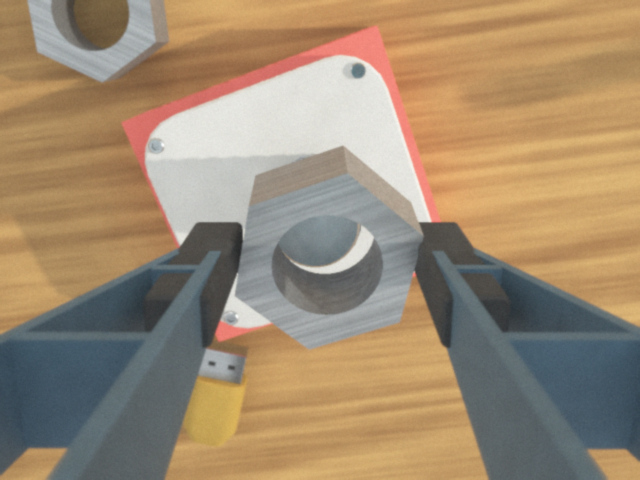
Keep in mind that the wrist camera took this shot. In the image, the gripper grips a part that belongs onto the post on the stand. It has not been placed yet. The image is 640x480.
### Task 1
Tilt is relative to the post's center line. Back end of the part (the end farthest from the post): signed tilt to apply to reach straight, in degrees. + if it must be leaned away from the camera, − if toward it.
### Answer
-8°
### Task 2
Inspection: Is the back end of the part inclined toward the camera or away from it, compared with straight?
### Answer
The back end is inclined 8° away from the camera.
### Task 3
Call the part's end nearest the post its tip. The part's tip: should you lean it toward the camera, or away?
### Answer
away
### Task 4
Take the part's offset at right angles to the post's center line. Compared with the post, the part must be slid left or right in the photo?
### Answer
Left
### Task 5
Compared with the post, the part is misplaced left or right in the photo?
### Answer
Right
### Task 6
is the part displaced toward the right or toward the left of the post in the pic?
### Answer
toward the right
